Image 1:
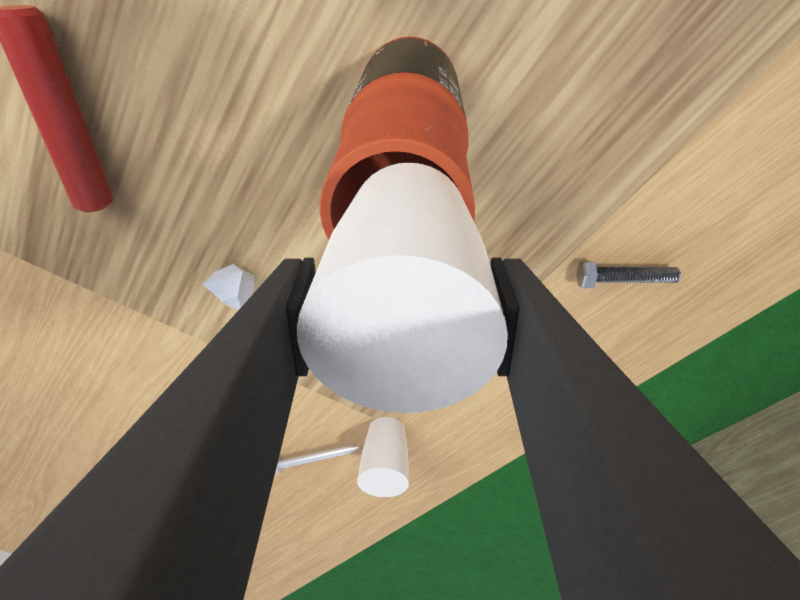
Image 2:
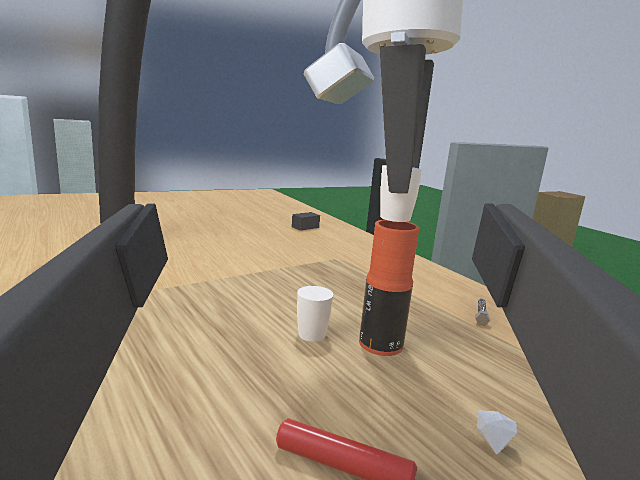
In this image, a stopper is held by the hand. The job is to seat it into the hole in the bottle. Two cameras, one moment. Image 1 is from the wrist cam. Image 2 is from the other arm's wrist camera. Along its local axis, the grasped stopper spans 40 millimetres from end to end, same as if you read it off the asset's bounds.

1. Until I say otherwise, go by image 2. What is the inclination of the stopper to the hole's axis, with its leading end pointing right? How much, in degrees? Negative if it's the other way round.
0
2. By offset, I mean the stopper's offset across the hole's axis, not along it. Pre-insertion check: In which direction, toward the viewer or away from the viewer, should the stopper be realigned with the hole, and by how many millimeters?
Toward the viewer, 3.2 mm
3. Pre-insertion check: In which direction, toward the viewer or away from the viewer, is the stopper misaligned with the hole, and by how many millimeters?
Away from the viewer, 3.2 mm
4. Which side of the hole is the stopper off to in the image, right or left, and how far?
Left, 2.0 mm
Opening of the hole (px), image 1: (396, 216)
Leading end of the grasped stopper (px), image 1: (408, 216)
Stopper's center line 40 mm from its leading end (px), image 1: (401, 342)
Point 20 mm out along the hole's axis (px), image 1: (392, 265)
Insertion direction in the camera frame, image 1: [0.04, -0.60, 0.80]
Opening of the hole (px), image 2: (397, 224)
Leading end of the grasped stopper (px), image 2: (395, 218)
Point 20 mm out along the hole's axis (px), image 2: (400, 200)
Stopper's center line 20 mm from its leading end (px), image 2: (398, 193)
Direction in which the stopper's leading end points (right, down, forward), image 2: [-0.08, 0.95, 0.29]
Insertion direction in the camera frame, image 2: [-0.08, 0.95, 0.29]
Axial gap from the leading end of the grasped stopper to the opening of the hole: 4.6 mm
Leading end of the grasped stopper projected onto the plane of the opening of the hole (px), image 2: (394, 223)
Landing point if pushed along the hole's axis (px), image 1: (409, 206)
